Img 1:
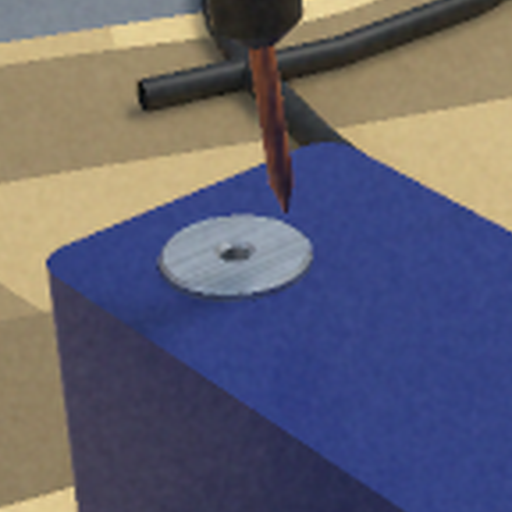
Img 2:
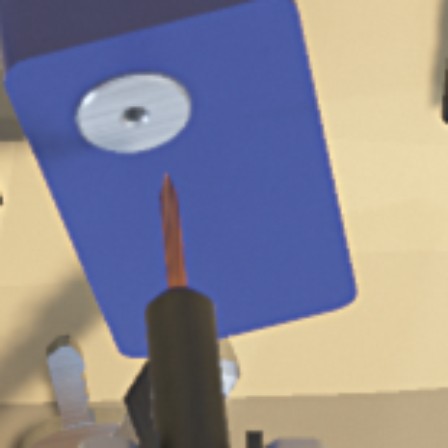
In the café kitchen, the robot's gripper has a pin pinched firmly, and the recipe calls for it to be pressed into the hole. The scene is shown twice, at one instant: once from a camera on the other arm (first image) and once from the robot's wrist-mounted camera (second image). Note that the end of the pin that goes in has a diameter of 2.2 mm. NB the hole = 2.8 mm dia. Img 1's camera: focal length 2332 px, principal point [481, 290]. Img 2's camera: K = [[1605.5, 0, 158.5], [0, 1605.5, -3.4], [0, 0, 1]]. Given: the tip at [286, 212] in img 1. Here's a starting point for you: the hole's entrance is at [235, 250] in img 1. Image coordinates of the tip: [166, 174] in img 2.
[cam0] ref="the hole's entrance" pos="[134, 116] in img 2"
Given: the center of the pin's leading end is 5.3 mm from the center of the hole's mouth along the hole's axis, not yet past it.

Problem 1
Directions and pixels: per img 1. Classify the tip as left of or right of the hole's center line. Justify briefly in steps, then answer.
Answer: Tip at [286, 212], hole at [235, 250]
Gap along the axis ≈ 5.3 mm
Pushed straight in, it lands at [289, 265]
Its miss has a component of 53.0 px right
Scale that way ≈ 11.4 px/mm
Offset = 53.0 / 11.4 = 4.6 mm
Answer: Right
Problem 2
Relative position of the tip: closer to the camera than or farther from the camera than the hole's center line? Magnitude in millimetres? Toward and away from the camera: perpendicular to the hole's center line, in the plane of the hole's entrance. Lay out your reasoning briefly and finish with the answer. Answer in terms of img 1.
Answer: Img 1: tip at [286, 212], hole at [235, 250]
Img 2: tip at [166, 174], hole at [134, 116]
Let g be the gap along the axis, d the offset away from img 1's camera, and s the offset to the right in img 1
s ≈ 4.6 mm
In img 1 it looks 3.0 mm out along the axis: 0.86 g + 0.5 d - 0.01 s = 3.0
In img 2 it looks 7.3 mm out along the axis: 0.77 g - 0.55 d + 0.33 s = 7.3
Solving: g = 5.3 mm, d = -3.1 mm
Answer: Closer, 3.1 mm
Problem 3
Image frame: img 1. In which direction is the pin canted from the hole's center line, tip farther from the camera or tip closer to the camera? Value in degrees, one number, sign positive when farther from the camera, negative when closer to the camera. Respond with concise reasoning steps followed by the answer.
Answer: Tip at [286, 212]
10 mm back along its center line: [271, 112]
If it were straight, that would be at [279, 109]
The difference has a component of 1.7 px closer to the camera
At about 5.4 px/mm, that's 1.7 / 5.4 = 0.3 mm
Its rear end leans asin(0.3 / 10) = 2° that way, so its tip points farther from the camera
Answer: 2
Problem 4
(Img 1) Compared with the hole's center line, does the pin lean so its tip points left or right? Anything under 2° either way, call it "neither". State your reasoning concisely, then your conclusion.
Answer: Tip at [286, 212]
10 mm back along its center line: [271, 112]
If it were straight, that would be at [279, 109]
The difference has a component of 8.9 px left
At about 11.92 px/mm, that's 8.9 / 11.92 = 0.7 mm
Its rear end leans asin(0.7 / 10) = 4° that way, so its tip points right
Answer: Right
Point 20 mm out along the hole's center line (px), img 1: [219, 46]
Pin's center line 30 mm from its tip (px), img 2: [188, 400]
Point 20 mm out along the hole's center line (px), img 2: [160, 255]
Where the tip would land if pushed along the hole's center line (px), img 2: [159, 139]
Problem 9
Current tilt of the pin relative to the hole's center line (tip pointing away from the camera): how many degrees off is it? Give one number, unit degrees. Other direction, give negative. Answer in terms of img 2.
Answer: 1
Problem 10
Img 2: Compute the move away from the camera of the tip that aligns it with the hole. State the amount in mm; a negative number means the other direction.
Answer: -5.1
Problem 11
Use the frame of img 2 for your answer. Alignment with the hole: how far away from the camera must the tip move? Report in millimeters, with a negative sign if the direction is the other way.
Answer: -5.1
